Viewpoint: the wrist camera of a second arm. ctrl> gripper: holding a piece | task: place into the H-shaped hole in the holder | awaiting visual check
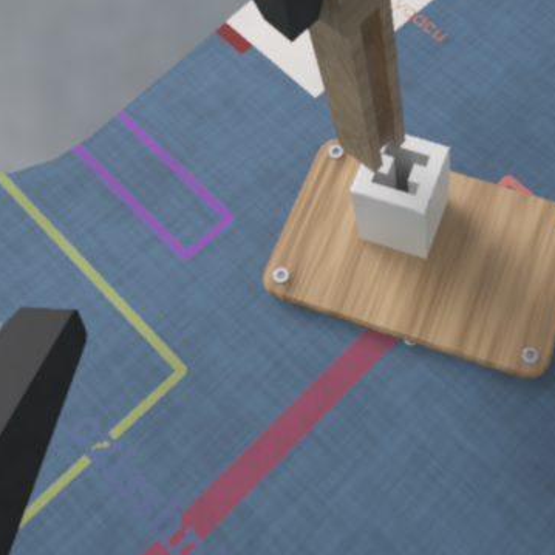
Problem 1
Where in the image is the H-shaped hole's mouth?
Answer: [400, 168]

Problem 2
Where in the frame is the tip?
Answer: [373, 144]

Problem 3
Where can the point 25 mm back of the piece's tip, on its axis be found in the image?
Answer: [363, 94]

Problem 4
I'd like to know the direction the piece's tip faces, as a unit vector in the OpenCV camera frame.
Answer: [-0.01, 0.41, 0.91]

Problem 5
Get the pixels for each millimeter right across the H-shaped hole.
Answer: 4.0

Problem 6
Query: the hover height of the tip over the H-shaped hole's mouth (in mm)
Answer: 8

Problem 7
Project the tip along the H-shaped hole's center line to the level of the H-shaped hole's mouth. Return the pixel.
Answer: [375, 159]

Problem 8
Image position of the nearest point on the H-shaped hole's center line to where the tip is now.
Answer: [399, 154]

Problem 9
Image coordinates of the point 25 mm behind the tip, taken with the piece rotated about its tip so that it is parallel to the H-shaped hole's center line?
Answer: [365, 89]

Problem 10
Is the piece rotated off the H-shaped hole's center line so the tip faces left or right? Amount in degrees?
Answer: 1 degree right

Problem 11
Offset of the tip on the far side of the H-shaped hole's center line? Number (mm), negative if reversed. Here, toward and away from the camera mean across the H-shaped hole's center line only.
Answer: +3

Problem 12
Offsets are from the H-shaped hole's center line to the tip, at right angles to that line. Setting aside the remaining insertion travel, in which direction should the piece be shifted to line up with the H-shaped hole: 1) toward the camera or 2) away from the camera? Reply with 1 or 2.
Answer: 1

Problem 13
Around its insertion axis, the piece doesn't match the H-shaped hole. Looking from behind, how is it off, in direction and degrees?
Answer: Clockwise by 21°

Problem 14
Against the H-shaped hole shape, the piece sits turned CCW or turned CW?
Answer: CW

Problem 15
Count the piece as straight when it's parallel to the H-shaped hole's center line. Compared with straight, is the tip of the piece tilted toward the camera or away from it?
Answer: The tip is tilted 3° away from the camera.

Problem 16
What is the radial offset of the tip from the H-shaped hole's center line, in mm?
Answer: 7
